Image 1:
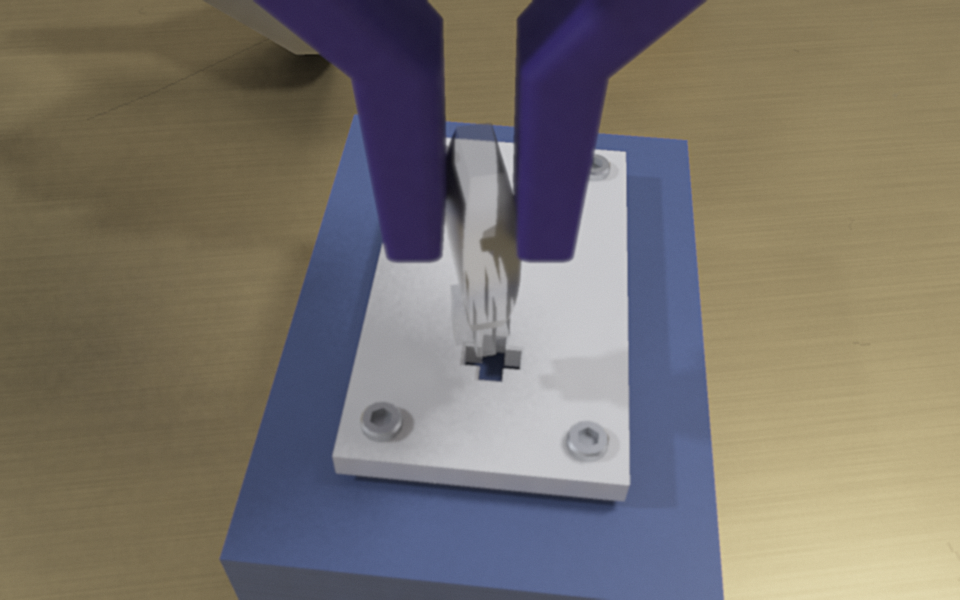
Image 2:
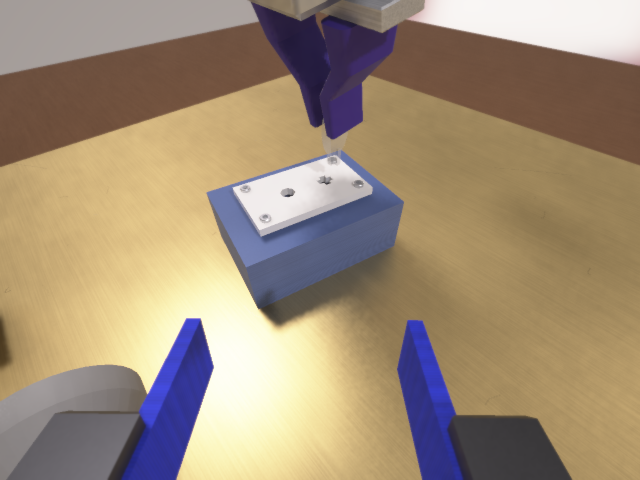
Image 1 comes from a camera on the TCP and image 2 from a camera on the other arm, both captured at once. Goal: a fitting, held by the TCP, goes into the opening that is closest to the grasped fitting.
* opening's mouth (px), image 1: [492, 356]
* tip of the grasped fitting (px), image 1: [480, 334]
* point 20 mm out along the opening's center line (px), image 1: [497, 259]
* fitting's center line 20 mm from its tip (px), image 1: [480, 227]
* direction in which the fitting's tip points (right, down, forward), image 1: [0.00, 0.63, 0.78]
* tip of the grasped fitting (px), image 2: [333, 162]
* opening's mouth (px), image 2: [325, 179]
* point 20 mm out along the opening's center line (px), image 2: [324, 146]
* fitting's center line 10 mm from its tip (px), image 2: [334, 145]
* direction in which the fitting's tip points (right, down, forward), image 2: [-0.02, 0.69, 0.73]
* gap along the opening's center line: 10 mm
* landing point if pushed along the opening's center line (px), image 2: [333, 178]
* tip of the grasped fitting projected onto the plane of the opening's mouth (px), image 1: [479, 380]
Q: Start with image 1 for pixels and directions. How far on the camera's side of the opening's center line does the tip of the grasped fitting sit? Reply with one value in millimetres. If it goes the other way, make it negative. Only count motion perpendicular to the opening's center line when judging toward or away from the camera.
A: 4
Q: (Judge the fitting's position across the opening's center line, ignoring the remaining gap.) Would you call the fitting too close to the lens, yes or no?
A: Yes
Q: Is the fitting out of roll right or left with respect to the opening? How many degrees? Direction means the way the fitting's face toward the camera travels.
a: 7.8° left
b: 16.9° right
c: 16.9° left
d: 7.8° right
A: b
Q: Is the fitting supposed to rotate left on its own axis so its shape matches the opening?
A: yes
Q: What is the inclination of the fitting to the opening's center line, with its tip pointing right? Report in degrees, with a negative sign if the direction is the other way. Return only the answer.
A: 1.0
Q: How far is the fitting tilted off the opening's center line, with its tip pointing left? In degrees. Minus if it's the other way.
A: -1.0
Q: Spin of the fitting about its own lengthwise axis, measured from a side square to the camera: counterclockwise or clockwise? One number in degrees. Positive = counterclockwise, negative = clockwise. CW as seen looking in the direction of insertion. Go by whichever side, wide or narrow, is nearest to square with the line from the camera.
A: 11.4
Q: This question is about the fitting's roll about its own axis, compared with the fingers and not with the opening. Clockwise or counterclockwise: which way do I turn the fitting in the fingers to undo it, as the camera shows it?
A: clockwise
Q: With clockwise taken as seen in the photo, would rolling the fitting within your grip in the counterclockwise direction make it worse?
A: Yes
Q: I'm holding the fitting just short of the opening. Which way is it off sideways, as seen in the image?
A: Left.
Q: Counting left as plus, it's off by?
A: 2 mm
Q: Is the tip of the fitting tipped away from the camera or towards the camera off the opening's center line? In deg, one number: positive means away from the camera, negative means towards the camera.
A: 1.2
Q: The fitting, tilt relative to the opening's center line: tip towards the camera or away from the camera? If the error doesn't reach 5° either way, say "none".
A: none
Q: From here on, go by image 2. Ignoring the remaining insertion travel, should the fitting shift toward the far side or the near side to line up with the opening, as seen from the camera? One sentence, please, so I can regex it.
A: It should shift toward the near side.
